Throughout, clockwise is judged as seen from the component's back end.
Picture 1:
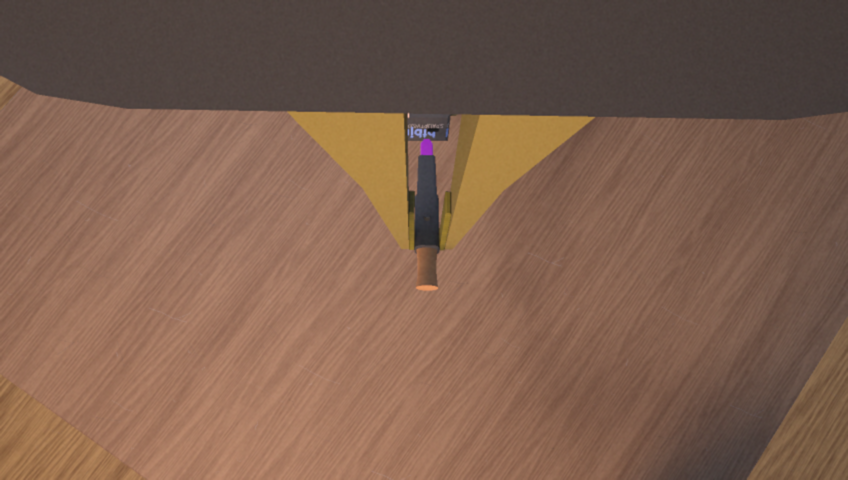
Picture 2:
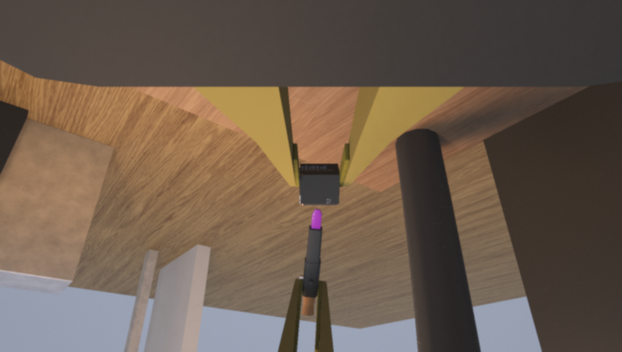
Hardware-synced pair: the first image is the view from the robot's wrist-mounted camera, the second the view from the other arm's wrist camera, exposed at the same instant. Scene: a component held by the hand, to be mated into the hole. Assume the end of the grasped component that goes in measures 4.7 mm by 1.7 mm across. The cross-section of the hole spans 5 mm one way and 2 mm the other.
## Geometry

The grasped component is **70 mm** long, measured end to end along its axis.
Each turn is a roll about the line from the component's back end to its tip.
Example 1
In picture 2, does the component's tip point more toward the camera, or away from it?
Toward
